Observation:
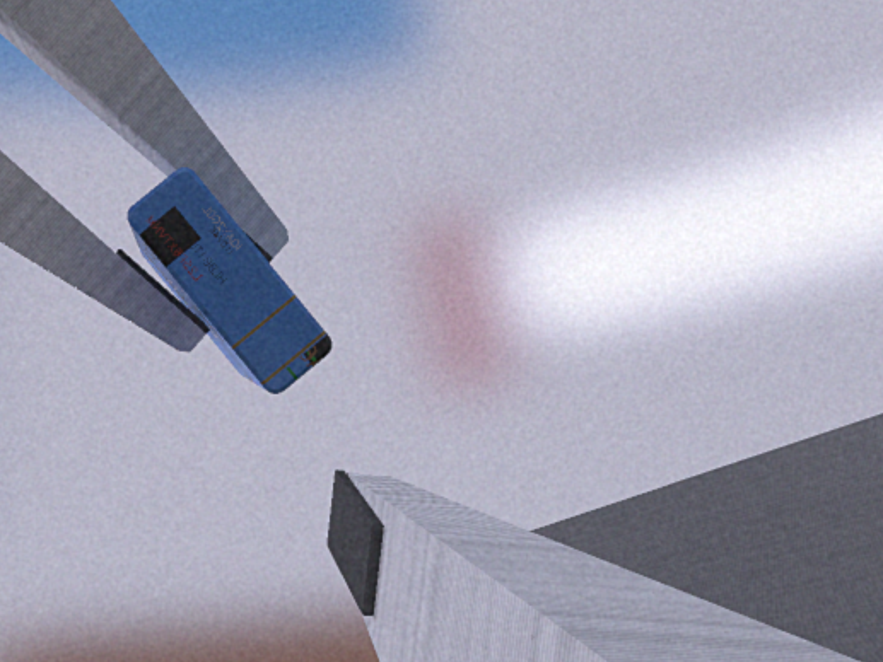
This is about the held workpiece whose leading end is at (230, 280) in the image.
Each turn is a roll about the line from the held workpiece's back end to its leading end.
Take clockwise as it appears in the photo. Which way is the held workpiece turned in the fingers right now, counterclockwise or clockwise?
Clockwise

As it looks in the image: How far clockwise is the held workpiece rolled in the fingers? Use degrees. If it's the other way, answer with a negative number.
9

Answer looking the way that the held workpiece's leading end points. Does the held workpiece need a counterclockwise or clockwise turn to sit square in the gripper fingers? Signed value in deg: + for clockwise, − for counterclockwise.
9

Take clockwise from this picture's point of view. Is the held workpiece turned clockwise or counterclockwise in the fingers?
Clockwise
